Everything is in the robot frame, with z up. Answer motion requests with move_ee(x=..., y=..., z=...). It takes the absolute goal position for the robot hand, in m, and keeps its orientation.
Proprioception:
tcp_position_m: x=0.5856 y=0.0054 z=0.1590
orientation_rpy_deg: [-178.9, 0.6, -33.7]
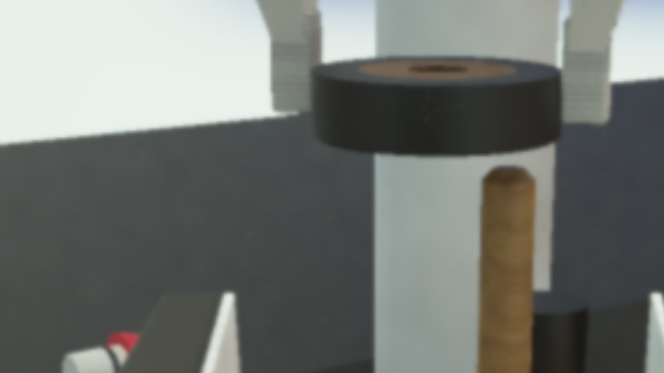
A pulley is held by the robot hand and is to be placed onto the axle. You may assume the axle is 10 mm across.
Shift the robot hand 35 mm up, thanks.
move_ee(x=0.5856, y=0.0054, z=0.1940)
